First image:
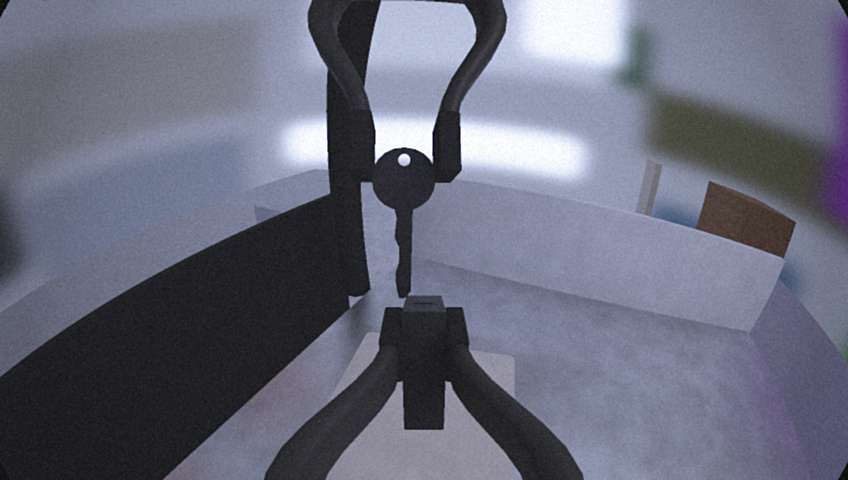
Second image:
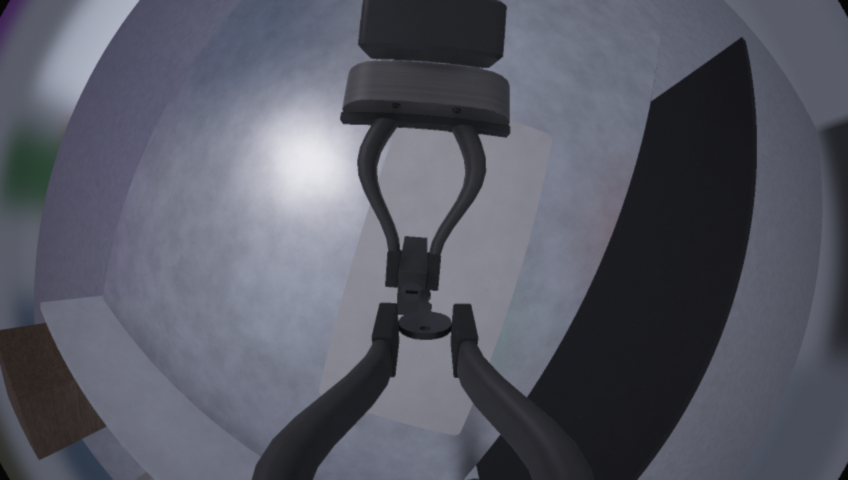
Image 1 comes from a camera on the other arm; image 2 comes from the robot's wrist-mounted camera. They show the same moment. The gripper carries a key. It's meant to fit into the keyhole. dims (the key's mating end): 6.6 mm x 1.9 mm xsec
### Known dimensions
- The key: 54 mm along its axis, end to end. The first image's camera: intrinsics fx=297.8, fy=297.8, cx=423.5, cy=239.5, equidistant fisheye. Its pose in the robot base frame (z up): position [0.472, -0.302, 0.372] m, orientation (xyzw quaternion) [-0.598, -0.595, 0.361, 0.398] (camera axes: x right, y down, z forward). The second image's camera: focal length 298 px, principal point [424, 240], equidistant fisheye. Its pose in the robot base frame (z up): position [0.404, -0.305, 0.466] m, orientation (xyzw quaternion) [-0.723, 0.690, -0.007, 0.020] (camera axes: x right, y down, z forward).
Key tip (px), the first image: [401, 297]
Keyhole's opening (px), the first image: [423, 303]
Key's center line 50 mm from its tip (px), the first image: [404, 158]
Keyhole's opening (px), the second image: [411, 292]
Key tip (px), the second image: [426, 290]
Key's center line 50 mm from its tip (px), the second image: [424, 332]
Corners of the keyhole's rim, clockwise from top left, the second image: [405, 290], [418, 291], [417, 294], [405, 293]
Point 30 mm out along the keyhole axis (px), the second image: [409, 326]
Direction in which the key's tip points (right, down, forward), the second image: [0.02, -0.15, 0.99]
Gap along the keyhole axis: 3.1 mm
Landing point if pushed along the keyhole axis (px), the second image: [426, 287]
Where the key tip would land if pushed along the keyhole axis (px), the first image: [401, 305]

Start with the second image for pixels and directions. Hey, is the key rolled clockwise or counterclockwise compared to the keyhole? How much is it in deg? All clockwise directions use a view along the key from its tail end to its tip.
Counterclockwise, 4 deg

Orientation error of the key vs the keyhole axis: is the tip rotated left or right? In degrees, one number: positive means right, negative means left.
1

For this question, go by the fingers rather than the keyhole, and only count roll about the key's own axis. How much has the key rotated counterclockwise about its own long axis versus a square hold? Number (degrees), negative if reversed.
0

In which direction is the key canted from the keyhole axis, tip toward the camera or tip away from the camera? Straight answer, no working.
Away

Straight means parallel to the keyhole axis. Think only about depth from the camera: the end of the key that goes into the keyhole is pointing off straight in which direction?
Away from the camera

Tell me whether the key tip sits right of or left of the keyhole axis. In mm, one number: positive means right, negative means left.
8.1

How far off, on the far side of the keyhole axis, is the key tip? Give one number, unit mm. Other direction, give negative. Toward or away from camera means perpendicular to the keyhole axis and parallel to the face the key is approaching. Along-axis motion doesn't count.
-3.4
